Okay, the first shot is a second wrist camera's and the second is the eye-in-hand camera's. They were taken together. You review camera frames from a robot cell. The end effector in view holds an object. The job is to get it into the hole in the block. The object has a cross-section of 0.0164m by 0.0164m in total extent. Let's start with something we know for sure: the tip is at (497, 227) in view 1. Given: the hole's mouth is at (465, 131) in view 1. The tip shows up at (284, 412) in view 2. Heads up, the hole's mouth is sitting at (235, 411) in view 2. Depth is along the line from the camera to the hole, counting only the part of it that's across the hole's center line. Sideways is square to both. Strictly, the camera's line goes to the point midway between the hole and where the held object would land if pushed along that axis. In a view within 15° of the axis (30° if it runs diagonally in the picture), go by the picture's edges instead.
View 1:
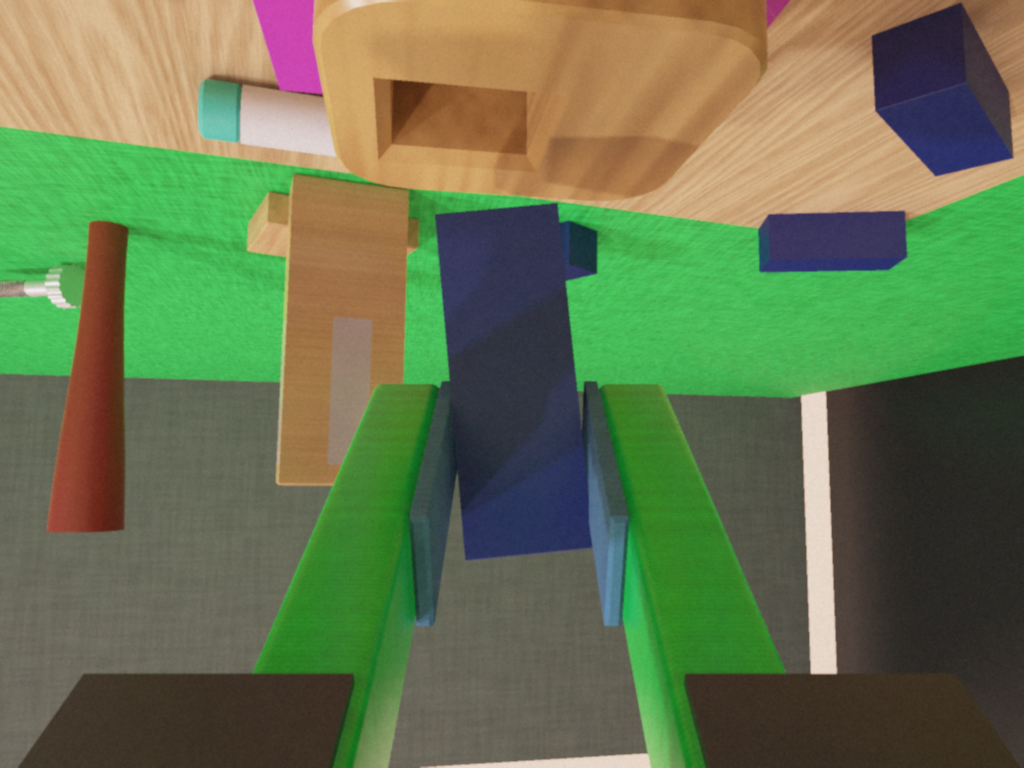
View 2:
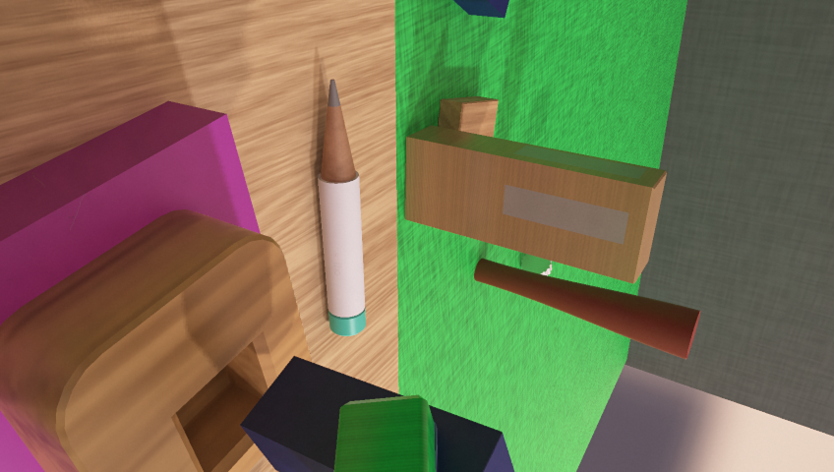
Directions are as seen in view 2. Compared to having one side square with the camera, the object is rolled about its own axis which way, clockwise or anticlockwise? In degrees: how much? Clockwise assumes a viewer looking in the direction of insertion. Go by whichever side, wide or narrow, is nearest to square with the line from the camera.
20° clockwise
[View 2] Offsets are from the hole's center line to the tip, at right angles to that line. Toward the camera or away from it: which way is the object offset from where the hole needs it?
Toward
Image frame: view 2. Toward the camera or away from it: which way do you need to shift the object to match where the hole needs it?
Away
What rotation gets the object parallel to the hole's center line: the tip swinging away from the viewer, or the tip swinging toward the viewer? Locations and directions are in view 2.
Toward
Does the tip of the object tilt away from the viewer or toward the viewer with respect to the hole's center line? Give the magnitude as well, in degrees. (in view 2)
6° away
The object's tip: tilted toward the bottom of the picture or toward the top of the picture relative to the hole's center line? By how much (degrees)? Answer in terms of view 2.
2° down
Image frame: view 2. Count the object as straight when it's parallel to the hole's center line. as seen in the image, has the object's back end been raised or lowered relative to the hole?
it's been raised.
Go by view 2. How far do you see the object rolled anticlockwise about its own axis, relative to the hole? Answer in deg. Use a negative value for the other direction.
+9
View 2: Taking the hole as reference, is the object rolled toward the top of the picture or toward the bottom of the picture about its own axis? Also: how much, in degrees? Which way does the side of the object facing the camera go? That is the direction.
9° down
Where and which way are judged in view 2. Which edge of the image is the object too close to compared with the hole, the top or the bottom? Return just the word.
top
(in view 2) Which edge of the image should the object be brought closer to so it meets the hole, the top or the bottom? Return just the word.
bottom
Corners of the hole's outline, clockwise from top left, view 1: (389, 87), (553, 101), (526, 166), (390, 156)
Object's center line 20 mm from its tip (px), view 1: (511, 365)
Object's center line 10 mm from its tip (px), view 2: (322, 429)
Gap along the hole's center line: 13.0 mm
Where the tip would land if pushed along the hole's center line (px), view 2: (237, 388)
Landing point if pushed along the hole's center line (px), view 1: (499, 140)
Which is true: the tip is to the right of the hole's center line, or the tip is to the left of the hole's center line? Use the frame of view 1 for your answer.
Right
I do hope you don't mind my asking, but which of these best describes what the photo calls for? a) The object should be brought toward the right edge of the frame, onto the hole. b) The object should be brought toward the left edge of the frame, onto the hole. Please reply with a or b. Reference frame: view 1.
b
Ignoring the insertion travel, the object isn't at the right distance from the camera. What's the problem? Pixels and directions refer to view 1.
It's too far from the camera.
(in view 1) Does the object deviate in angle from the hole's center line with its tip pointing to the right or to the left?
Left
